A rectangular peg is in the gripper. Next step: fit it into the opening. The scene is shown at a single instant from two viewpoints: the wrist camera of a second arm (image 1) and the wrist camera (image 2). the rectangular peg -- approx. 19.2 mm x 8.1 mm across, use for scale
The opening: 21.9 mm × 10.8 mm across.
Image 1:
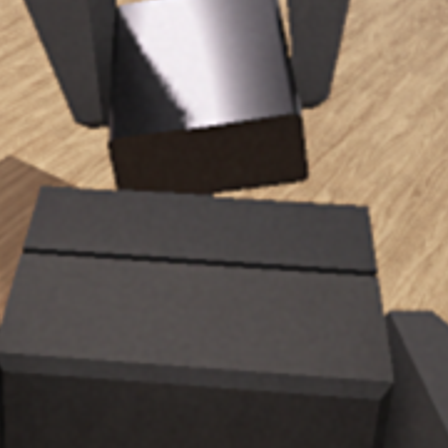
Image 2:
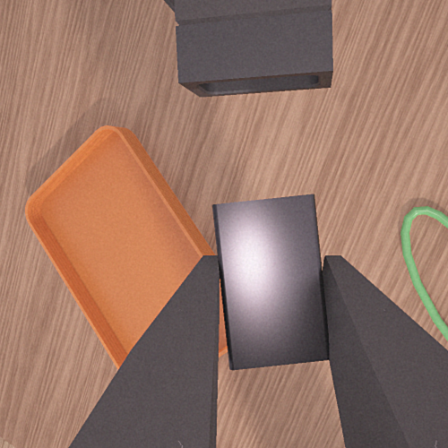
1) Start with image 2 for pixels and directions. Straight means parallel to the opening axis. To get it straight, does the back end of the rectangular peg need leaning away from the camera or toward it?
Away from the camera

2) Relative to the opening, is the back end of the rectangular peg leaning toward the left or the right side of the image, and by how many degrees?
Toward the right side, 4 degrees
